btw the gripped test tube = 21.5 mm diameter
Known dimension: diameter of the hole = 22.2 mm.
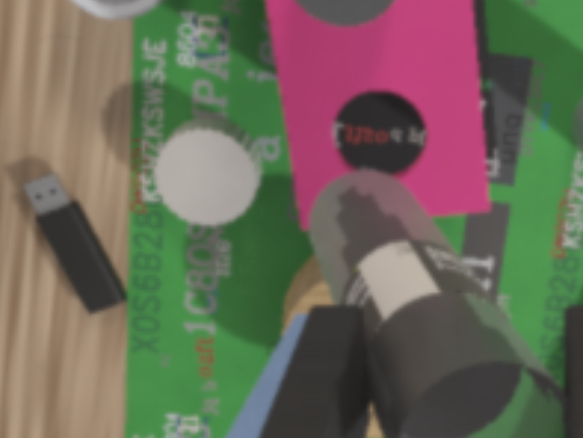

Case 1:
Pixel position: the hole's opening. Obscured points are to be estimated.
(379, 136)

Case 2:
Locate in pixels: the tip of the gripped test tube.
(364, 224)

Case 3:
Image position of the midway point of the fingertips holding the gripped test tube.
(465, 364)

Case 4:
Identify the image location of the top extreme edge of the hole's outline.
(377, 89)

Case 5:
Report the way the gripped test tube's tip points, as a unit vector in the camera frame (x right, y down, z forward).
[-0.27, -0.33, 0.91]

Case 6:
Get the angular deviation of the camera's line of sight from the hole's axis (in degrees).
14.5

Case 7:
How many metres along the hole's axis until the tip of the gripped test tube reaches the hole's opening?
Unclear when looking along the axis: about 0.0430 to 0.0720 m. A side view would help.

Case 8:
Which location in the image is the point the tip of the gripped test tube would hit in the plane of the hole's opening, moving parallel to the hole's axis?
(371, 149)

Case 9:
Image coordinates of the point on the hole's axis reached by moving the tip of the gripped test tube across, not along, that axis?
(375, 208)

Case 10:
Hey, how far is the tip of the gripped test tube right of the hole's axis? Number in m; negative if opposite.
-0.0022

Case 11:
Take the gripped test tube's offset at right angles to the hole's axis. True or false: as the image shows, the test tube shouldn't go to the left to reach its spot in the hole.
True

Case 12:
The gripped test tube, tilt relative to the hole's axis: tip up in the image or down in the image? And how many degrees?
3.6 degrees down

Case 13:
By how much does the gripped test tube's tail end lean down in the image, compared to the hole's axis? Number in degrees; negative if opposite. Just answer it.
-3.6

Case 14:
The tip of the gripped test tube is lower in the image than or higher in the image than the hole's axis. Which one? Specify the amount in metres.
0.0031 m lower

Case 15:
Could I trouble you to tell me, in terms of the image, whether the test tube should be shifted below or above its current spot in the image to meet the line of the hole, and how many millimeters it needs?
Above, 3.1 mm
